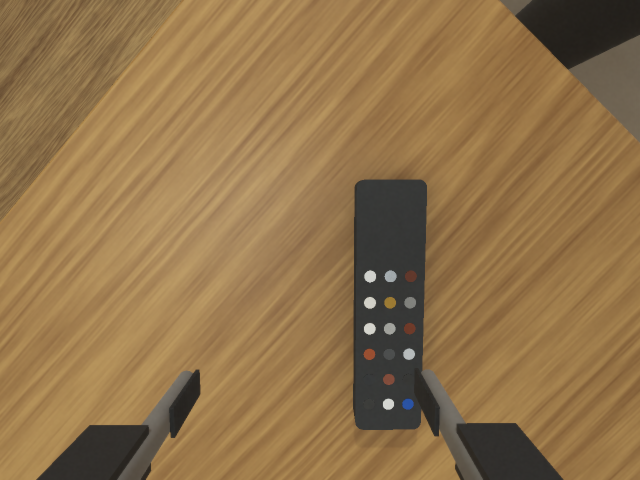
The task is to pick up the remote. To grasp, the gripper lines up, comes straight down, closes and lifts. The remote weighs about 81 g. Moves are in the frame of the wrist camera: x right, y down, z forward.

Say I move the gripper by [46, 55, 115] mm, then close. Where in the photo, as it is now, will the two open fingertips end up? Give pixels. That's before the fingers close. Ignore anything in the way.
[324, 406] and [445, 405]

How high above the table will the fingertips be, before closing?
6 mm

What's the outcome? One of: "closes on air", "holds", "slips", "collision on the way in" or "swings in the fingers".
holds

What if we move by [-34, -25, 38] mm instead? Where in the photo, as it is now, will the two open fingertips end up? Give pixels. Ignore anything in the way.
[151, 297] and [321, 297]

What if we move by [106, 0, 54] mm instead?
[445, 344] and [603, 343]

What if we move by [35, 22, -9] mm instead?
[294, 456] and [522, 455]

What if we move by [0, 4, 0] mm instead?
[200, 393] and [414, 392]

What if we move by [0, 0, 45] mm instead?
[227, 348] and [392, 347]

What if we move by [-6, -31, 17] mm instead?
[196, 291] and [388, 290]

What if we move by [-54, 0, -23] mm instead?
[5, 406] and [257, 405]
